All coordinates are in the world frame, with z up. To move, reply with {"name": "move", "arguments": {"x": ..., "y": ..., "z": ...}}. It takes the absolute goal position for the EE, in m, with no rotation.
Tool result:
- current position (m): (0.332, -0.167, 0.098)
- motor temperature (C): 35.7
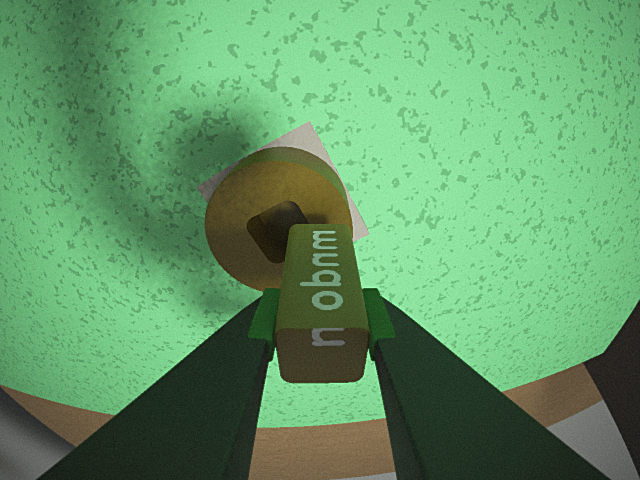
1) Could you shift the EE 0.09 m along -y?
{"name": "move", "arguments": {"x": 0.332, "y": -0.257, "z": 0.098}}
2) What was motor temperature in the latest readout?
35.7 C
